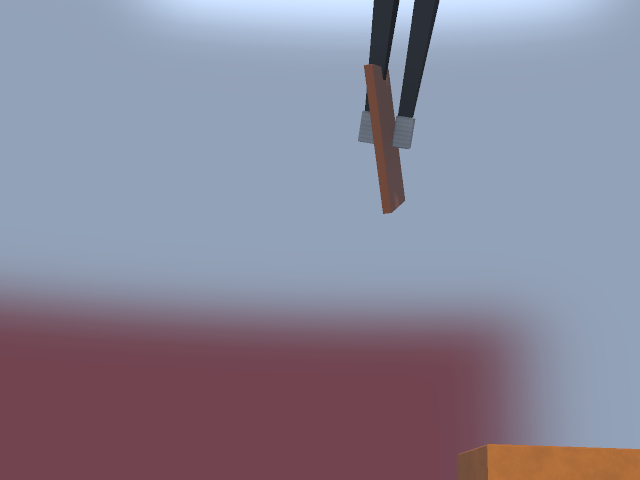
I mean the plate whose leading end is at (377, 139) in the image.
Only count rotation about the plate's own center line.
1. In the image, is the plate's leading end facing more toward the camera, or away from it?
toward

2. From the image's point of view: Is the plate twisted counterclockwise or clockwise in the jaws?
counterclockwise
